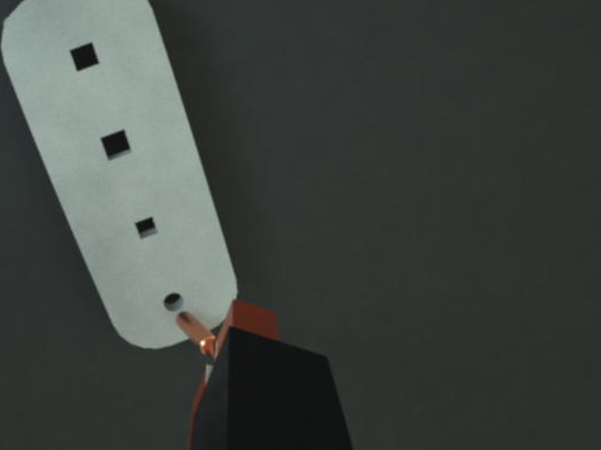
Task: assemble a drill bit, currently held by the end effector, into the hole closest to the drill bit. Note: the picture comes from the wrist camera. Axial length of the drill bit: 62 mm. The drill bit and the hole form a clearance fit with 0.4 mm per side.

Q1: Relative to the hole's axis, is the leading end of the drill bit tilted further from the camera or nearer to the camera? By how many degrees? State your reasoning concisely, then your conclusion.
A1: Leading end at [183, 319]
30 mm back along its center line: [213, 348]
If it were straight, that would be at [202, 364]
The difference has a component of 9.3 px nearer to the camera
At about 2.66 px/mm, that's 9.3 / 2.66 = 3.5 mm
Its tail end leans asin(3.5 / 30) = 7° that way, so its leading end points further from the camera
=> Further, 7 degrees
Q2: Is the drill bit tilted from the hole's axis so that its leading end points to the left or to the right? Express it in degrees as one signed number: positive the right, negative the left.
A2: -10
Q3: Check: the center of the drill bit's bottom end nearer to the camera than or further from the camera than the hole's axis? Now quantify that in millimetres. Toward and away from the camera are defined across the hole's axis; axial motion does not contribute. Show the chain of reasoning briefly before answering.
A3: Leading end at [183, 319], hole at [173, 302]
Gap along the axis ≈ 2.1 mm
Pushed straight in, it lands at [182, 316]
Its miss has a component of 16.9 px further from the camera
Scale that way ≈ 2.45 px/mm
Offset = 16.9 / 2.45 = 6.9 mm
=> Further, 6.9 mm
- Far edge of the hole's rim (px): [176, 310]
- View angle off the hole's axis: 28 degrees
